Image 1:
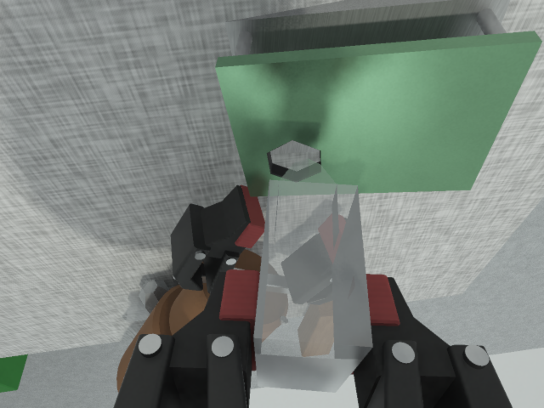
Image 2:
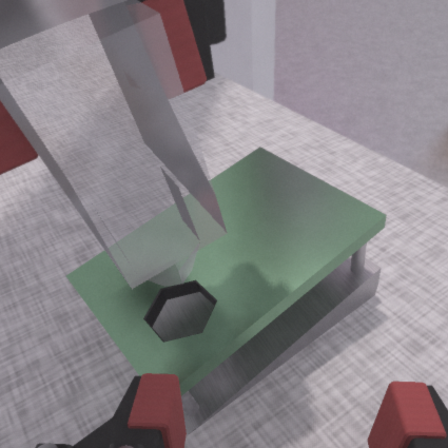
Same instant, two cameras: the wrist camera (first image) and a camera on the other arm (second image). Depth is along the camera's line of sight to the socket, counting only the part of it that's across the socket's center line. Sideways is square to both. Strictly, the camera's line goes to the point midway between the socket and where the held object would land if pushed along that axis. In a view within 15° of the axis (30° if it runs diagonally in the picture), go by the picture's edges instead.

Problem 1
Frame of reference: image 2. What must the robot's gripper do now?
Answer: Roll the grasped component 7.8° anticlockwise, as seen from its back end. Shift the grasped component 3.6 mm to the left and 6.5 mm nearer to the camera. Then push it straight in.
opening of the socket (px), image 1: (294, 162)
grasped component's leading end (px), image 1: (306, 168)
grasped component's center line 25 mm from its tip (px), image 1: (305, 226)
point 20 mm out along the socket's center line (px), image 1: (293, 203)
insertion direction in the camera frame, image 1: [0.06, -0.79, 0.60]
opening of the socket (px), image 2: (180, 309)
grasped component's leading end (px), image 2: (174, 273)
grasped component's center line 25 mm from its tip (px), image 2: (142, 210)
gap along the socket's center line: 8.6 mm
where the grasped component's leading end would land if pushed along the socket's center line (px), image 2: (183, 290)
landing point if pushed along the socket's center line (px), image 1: (306, 151)
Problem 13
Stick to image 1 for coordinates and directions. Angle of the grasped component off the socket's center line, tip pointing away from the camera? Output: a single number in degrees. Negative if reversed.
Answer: -0.1
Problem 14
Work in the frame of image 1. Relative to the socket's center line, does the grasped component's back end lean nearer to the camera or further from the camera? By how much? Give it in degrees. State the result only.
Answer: 0.1° further
